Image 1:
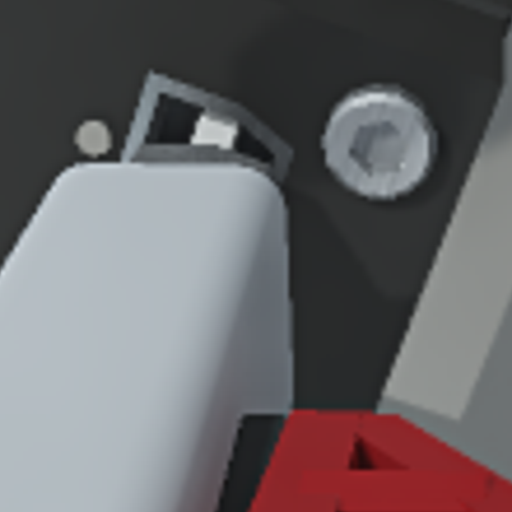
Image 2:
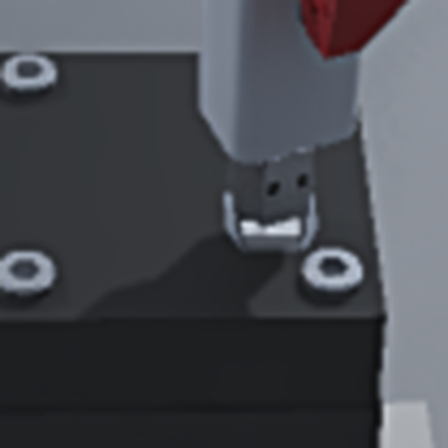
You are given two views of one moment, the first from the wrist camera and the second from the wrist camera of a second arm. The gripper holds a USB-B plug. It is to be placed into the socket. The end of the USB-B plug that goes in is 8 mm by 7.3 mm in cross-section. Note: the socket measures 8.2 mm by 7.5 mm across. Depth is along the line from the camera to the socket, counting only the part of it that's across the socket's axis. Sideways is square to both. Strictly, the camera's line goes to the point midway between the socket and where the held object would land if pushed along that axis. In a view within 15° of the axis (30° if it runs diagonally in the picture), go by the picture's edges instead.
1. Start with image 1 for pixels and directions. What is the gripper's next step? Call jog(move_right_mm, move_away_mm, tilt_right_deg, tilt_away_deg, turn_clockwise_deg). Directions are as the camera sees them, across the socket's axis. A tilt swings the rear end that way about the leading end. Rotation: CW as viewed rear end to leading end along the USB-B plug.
jog(-1.2, 0.0, 0, 0, 20)
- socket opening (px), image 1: (200, 175)
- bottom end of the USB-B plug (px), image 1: (208, 208)
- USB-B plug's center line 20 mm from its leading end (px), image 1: (146, 364)
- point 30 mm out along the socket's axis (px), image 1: (98, 411)
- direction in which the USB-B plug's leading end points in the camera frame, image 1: [0.00, -0.21, 0.98]
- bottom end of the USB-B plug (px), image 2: (272, 202)
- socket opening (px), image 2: (271, 222)
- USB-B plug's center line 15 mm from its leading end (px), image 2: (278, 98)
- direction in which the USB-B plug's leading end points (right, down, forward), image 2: [-0.01, 0.81, 0.58]
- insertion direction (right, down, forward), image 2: [-0.01, 0.81, 0.58]
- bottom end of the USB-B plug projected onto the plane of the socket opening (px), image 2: (271, 229)
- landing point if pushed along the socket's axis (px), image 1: (218, 183)
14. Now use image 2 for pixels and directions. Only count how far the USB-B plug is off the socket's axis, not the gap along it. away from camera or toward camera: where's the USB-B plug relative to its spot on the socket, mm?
toward camera, 1 mm
